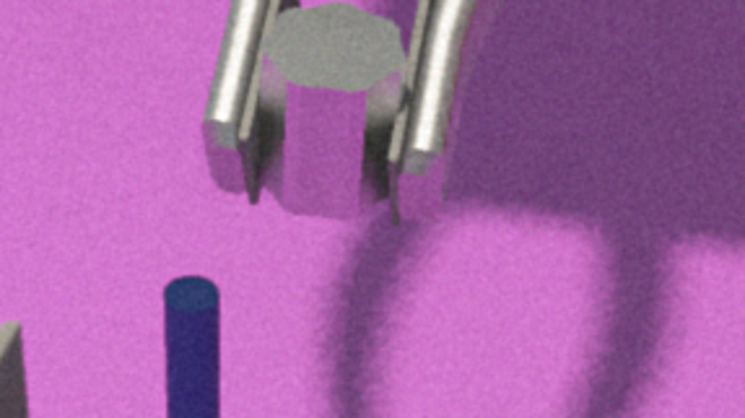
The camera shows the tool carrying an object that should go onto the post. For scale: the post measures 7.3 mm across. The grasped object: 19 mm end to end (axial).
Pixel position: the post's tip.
(191, 293)

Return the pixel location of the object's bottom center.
(326, 176)

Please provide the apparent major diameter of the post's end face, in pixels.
57

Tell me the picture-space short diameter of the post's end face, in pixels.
37

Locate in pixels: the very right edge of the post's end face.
(219, 293)

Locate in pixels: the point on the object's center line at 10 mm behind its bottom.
(330, 110)

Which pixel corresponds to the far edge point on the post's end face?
(192, 274)

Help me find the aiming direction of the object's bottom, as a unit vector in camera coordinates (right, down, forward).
[-0.08, 0.69, 0.72]

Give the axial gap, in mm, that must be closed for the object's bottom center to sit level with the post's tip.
23.7 mm

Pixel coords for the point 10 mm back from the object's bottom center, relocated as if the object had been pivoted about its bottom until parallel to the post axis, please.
(328, 107)

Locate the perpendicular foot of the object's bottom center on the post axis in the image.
(188, 142)

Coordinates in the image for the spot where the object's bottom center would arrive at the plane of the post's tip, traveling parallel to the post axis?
(320, 326)

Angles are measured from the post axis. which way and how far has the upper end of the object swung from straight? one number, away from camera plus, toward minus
-4°

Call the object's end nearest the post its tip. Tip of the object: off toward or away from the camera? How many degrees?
Away, 4°

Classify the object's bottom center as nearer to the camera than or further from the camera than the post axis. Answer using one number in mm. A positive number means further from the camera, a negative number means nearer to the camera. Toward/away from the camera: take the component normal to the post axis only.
-6.2
